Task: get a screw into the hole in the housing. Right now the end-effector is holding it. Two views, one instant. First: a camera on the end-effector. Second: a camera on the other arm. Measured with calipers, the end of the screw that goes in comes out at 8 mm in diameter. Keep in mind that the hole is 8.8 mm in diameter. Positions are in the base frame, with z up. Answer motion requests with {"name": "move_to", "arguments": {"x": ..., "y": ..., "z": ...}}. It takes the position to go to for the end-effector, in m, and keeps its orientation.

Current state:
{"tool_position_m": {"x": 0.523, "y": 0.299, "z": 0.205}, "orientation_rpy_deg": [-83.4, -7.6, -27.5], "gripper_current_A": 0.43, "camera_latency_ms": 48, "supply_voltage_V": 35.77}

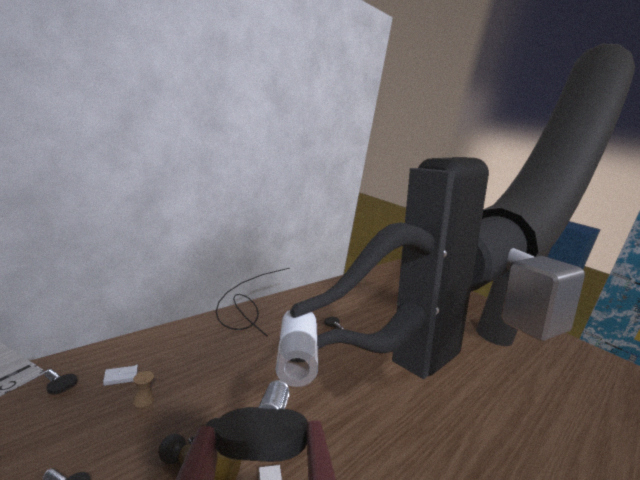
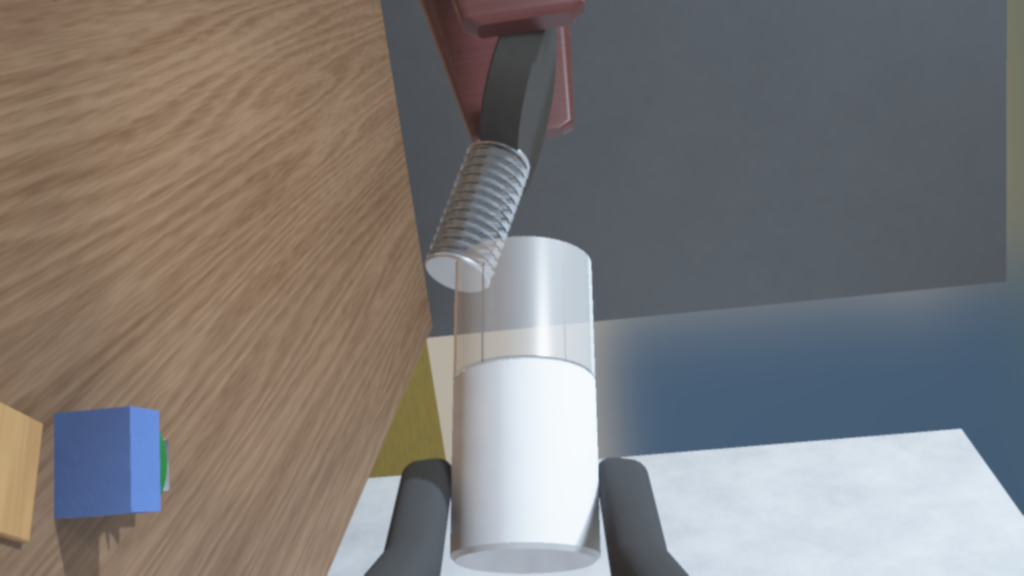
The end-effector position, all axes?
{"x": 0.523, "y": 0.299, "z": 0.205}
